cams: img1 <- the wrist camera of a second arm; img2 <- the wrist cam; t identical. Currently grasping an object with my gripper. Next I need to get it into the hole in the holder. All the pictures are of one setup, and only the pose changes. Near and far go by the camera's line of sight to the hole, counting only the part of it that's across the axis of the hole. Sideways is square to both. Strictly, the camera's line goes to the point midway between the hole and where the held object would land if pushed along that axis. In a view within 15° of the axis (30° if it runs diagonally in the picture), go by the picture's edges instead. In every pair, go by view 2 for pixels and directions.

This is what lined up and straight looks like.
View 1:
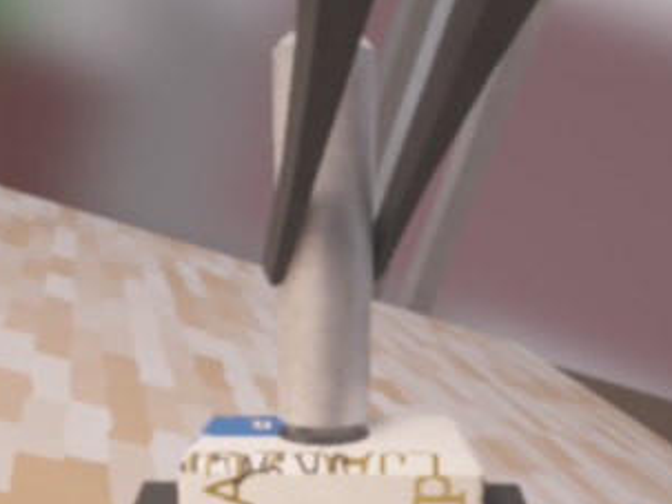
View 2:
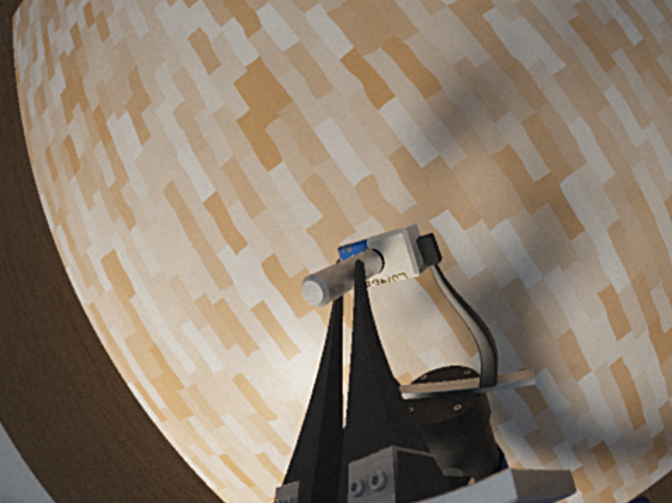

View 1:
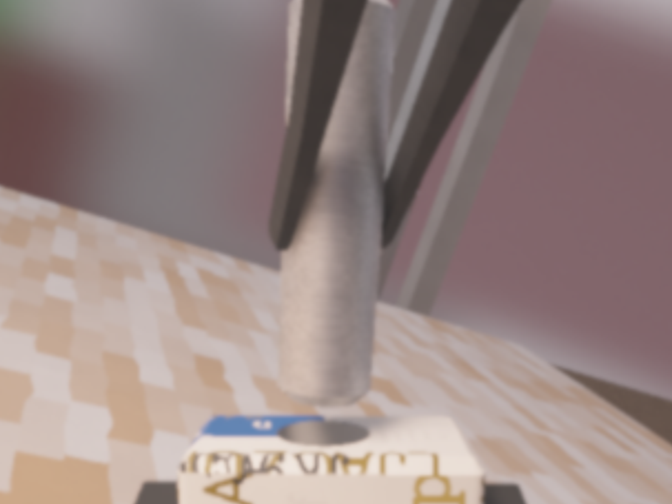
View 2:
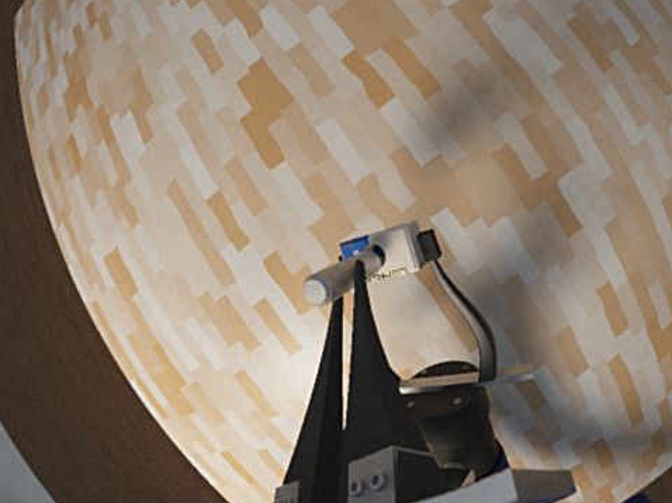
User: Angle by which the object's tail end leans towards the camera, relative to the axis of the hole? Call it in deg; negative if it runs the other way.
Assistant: 2
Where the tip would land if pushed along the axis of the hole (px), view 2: (374, 260)
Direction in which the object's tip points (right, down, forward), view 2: [0.43, -0.07, 0.90]

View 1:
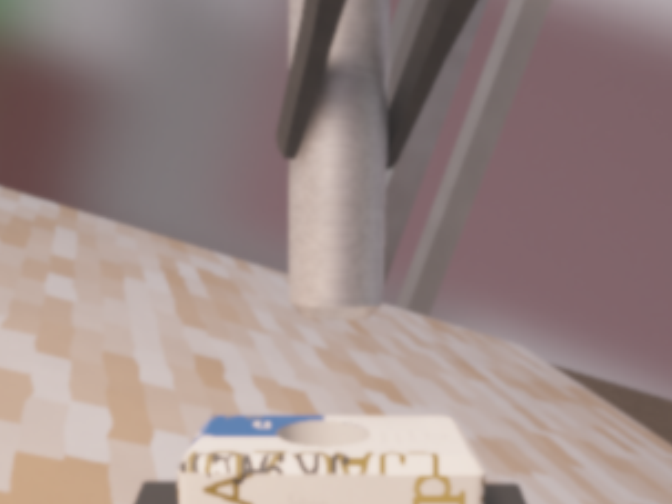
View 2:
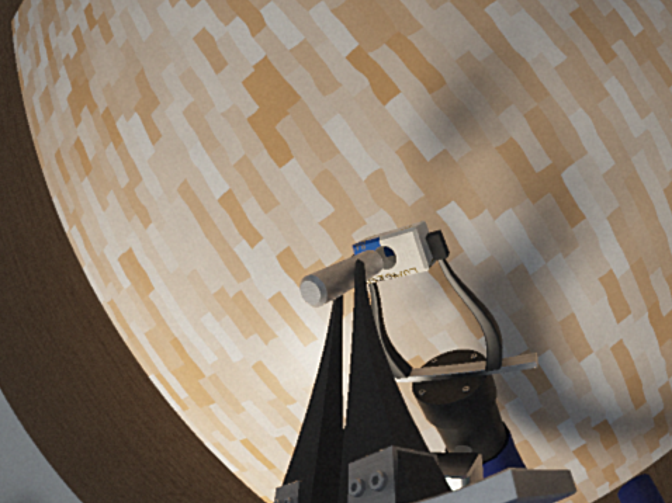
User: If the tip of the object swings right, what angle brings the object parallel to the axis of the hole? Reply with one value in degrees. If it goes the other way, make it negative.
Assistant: -1
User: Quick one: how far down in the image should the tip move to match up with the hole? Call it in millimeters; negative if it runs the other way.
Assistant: 3.2
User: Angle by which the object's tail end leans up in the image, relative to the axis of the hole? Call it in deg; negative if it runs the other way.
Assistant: 3
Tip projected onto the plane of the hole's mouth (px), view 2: (386, 252)
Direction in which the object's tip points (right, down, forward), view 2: [0.49, -0.09, 0.86]

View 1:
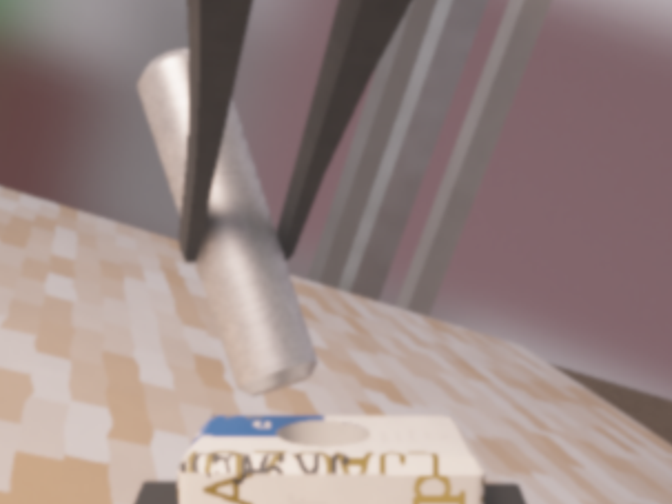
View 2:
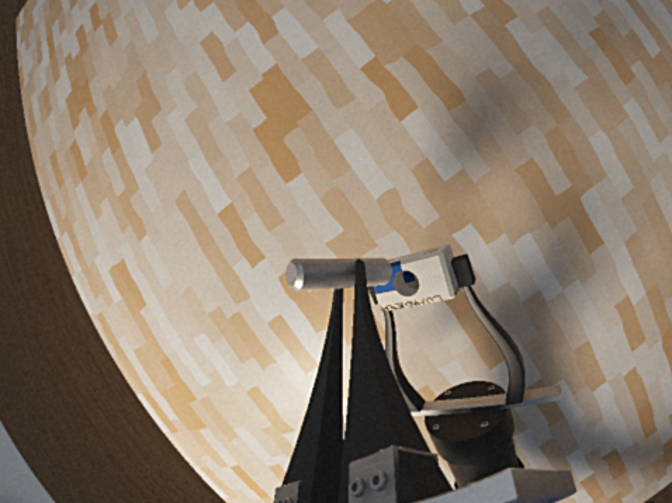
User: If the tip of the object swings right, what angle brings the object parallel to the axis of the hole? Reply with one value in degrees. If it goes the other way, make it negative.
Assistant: -23
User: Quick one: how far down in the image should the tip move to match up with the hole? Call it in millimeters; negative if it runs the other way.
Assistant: 7.1
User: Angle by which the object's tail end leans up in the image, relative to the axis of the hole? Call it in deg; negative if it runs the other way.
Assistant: 8
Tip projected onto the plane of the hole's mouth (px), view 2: (389, 268)
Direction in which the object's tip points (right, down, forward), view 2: [0.77, 0.09, 0.63]

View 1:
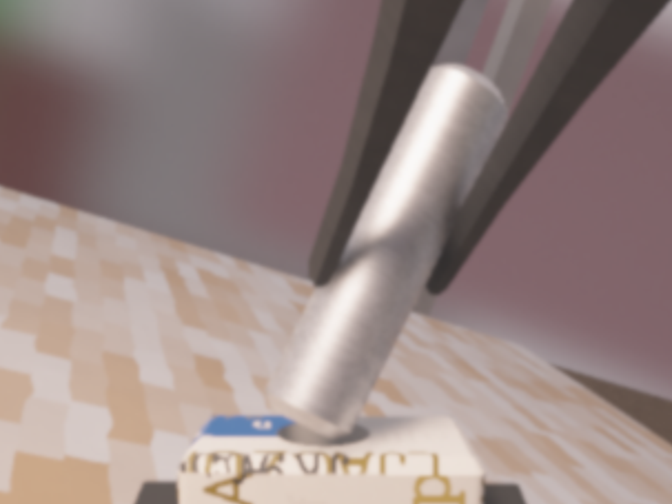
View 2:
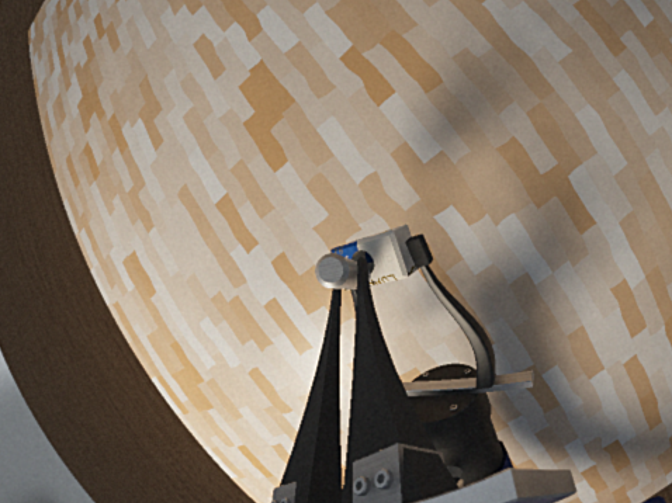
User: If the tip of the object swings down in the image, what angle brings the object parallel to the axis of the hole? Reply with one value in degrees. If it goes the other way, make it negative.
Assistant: -9
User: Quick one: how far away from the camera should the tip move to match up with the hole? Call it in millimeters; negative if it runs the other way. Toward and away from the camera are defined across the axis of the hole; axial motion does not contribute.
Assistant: -4.4
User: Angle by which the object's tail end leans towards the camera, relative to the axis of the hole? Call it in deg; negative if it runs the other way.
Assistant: 29
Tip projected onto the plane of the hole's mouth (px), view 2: (361, 275)
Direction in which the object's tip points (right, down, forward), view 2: [0.20, 0.25, 0.95]

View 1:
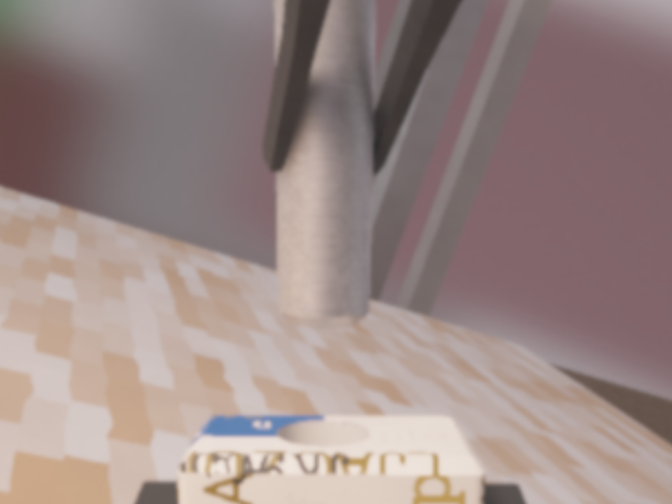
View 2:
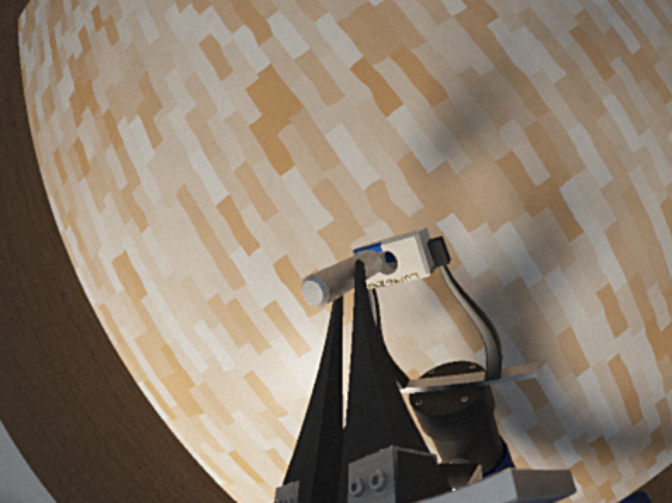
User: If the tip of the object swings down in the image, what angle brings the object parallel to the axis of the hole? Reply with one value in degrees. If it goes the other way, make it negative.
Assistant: 0
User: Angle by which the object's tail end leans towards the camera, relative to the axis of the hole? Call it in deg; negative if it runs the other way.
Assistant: 0
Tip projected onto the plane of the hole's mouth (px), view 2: (383, 255)
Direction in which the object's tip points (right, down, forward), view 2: [0.47, -0.09, 0.88]
